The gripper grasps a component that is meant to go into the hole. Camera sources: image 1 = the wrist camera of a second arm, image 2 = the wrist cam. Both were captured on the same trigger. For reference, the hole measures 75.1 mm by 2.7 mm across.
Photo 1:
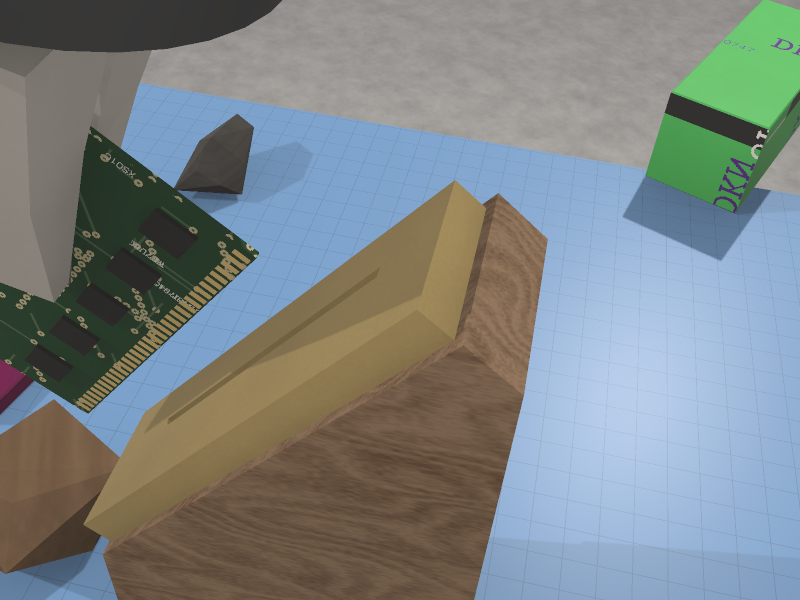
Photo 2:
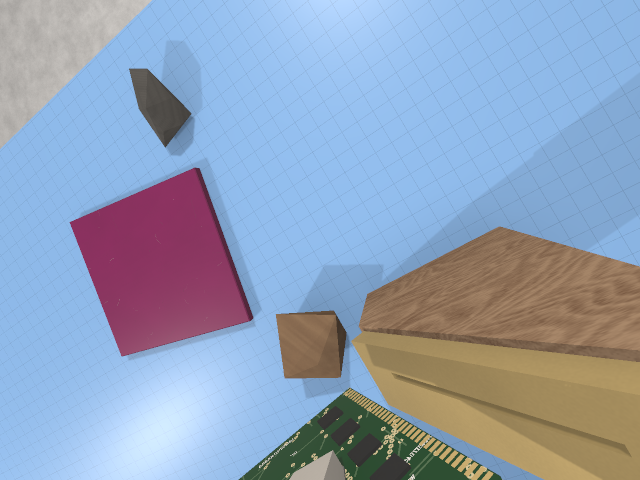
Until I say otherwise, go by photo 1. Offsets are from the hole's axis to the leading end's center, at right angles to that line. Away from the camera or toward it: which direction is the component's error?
Away from the camera.
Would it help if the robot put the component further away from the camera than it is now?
No
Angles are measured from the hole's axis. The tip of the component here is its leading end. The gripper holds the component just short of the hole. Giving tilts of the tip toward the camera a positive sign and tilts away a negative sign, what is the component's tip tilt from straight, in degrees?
+1.8°
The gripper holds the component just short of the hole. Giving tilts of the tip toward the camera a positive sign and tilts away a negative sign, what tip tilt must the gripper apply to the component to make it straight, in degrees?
-1.8°
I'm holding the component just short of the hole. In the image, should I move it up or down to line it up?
up
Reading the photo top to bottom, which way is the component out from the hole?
Toward the bottom
